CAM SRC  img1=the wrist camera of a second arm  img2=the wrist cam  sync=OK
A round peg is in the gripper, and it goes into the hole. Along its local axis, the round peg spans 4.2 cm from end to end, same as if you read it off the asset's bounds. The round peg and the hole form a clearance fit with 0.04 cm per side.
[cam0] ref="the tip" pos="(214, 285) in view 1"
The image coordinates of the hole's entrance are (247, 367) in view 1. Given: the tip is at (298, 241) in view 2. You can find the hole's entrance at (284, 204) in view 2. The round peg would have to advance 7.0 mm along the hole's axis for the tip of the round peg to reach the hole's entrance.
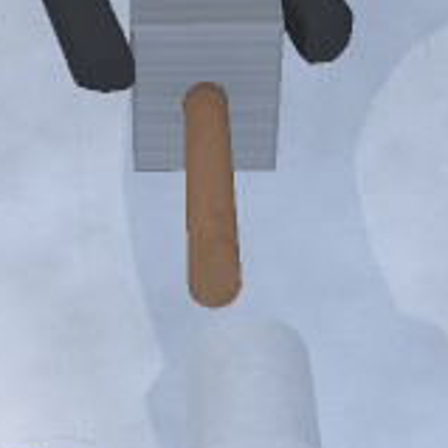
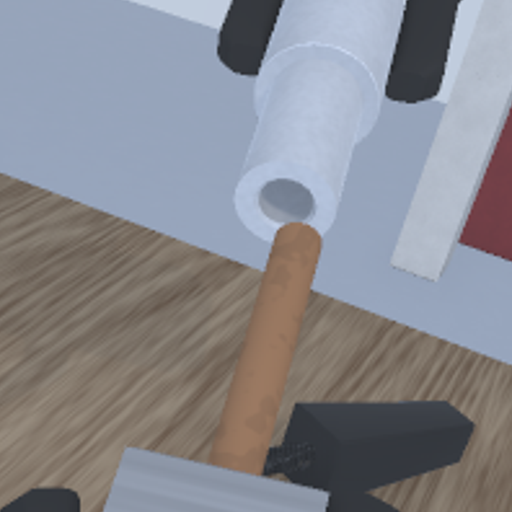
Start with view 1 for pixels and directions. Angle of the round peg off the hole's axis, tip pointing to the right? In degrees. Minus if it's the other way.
0.0
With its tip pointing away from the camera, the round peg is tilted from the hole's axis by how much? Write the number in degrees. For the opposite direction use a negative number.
0.0
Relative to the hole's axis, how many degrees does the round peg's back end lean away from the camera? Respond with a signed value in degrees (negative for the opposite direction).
0.0
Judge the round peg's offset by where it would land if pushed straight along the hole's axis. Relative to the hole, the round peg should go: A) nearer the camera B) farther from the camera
B
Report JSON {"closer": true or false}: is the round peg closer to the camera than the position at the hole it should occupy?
{"closer": true}
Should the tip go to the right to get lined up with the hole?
Yes
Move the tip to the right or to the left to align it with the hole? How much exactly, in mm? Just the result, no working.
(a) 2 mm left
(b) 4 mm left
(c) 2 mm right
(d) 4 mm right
c
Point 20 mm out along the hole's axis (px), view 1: (236, 222)
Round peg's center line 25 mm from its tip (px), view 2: (233, 472)
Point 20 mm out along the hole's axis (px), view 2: (236, 367)
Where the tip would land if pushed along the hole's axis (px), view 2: (313, 188)
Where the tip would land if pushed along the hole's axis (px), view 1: (217, 340)
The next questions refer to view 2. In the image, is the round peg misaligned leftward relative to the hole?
No
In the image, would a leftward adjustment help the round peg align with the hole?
Yes
